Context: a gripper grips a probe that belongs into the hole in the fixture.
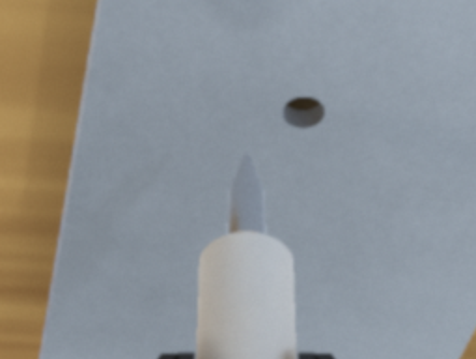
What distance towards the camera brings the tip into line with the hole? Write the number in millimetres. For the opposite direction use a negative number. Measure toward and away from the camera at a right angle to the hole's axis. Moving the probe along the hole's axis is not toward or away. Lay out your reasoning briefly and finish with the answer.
Tip at (246, 153), hole at (303, 112)
Gap along the axis ≈ 11.8 mm
Pushed straight in, it lands at (246, 83)
Its miss has a component of 30.0 px towards the camera
Scale that way ≈ 6.07 px/mm
Offset = 30.0 / 6.07 = 4.9 mm
=> -4.9
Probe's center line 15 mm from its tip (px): (246, 253)
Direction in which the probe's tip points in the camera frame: [0.00, -0.73, 0.68]
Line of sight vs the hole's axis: 44 degrees
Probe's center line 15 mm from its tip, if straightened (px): (246, 253)
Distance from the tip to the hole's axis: 8.5 mm
